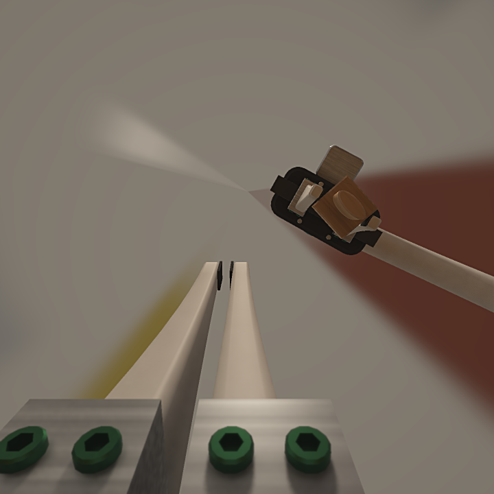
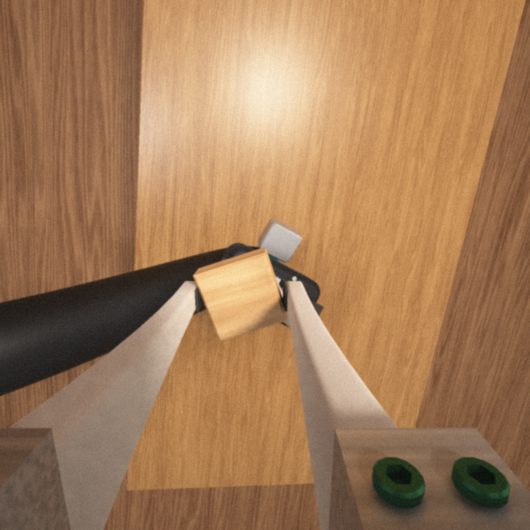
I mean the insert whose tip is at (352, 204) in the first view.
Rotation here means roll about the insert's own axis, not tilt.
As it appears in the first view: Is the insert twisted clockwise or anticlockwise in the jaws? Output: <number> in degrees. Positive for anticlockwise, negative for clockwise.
-18
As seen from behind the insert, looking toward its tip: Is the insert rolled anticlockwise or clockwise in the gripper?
Anticlockwise
